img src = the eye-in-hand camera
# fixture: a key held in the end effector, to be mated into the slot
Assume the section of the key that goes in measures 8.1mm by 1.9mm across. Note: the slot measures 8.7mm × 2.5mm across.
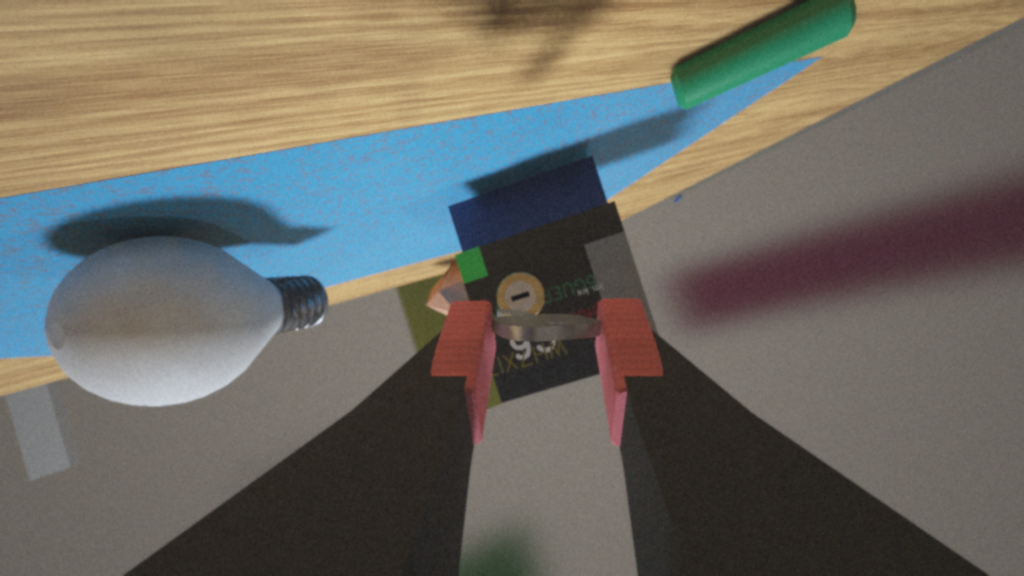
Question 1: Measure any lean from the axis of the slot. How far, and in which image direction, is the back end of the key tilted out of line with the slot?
25° to the right

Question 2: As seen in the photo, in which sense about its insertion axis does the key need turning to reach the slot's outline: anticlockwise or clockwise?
anticlockwise

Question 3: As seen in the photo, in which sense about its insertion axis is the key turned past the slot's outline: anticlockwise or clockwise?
clockwise

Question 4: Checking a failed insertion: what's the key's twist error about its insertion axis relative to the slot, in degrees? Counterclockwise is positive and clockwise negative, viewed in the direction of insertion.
-17°

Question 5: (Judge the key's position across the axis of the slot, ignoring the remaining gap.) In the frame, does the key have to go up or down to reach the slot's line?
It has to go up in the frame.

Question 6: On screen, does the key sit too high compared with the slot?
No

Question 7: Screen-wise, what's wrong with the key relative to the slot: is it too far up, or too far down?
It's too far down on the screen.

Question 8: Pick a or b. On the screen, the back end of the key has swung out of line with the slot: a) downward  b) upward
a
